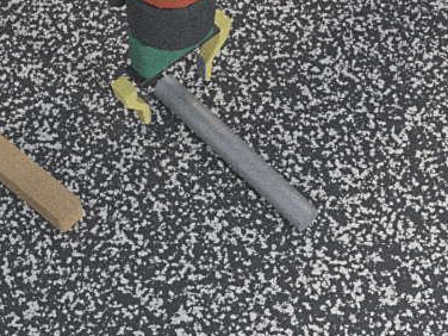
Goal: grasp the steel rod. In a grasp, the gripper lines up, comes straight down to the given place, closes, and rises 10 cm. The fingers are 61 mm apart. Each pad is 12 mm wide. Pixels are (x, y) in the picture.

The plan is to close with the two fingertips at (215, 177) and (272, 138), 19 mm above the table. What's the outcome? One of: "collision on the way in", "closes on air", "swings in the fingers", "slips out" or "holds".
slips out
